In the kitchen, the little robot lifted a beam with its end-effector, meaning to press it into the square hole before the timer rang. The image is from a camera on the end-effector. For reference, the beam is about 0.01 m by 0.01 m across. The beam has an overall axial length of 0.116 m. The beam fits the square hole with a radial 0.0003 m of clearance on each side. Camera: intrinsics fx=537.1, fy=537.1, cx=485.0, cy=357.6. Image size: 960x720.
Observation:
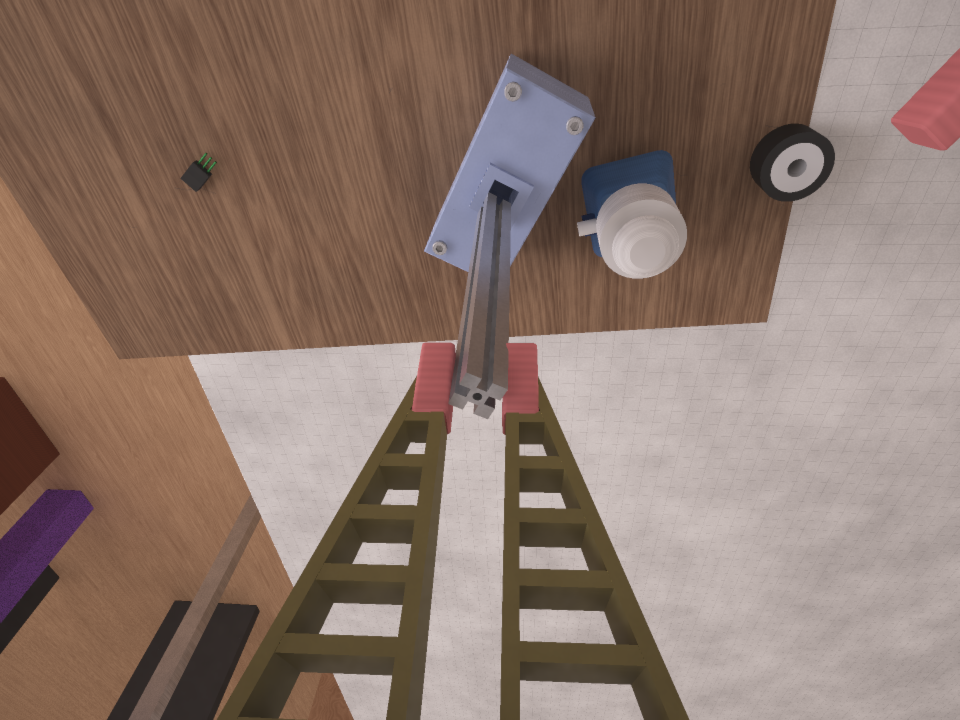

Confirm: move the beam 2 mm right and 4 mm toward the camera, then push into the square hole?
Yes. It's already straight, so go ahead.

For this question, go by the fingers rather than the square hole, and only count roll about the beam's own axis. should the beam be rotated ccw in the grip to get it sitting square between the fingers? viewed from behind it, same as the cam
yes

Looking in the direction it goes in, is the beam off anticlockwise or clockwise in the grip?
clockwise
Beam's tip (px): [494, 208]
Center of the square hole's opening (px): [500, 197]
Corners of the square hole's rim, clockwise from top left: [494, 179], [519, 191], [506, 215], [482, 203]
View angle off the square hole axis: 20°
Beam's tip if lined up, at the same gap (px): [500, 199]
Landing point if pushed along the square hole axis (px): [494, 206]
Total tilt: 2°
